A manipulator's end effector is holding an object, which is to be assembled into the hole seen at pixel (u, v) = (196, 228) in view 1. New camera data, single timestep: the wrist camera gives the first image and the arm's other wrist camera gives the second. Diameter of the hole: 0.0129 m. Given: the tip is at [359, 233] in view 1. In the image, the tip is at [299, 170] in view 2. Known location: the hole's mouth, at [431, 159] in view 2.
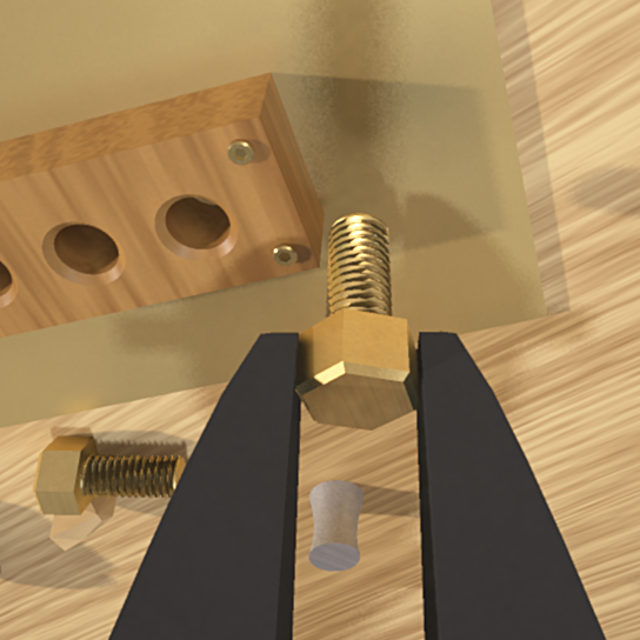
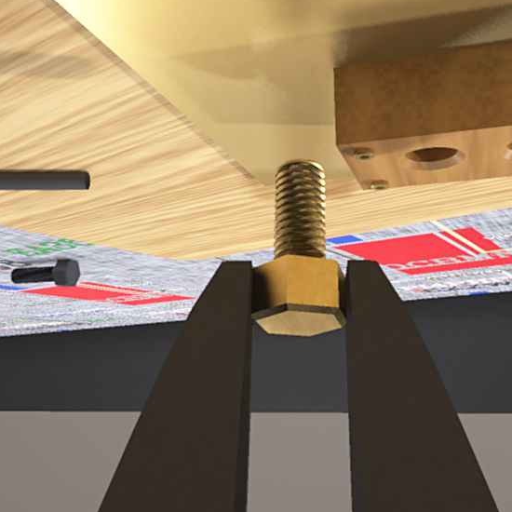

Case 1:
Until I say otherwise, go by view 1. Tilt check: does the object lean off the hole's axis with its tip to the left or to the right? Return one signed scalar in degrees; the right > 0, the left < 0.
-3

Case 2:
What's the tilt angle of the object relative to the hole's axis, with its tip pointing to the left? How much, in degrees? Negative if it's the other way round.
3

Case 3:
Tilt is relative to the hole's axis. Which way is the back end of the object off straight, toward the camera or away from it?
Away from the camera, by 11°.
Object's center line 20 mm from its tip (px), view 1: [359, 315]
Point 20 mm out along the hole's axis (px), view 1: [175, 294]
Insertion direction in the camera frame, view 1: [-0.03, -0.59, 0.80]
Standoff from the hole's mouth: 2.2 mm
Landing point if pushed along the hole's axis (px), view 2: [299, 161]
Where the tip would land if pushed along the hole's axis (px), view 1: [359, 226]

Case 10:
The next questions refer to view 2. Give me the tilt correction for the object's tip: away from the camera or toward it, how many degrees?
Toward the camera, 12°

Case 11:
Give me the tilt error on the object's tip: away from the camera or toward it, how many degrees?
Away from the camera, 12°

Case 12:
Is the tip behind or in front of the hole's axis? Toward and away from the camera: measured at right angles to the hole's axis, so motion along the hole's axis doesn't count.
In front

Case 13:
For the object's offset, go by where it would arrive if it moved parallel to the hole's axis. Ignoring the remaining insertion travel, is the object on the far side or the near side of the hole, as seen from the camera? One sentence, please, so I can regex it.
It is on the near side.
